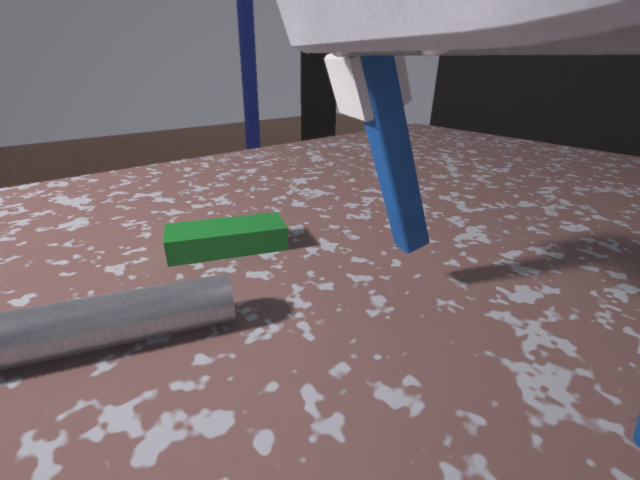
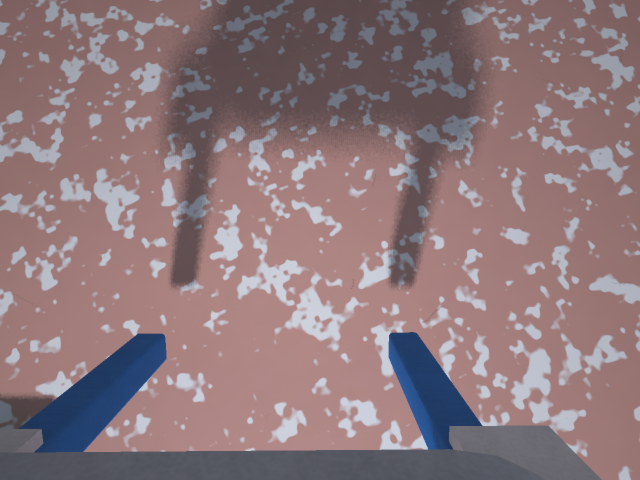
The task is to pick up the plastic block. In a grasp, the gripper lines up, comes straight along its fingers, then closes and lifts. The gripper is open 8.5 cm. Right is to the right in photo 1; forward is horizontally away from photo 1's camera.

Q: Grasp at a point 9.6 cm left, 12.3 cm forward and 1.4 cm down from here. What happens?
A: A finger hits the plastic block on the way in.
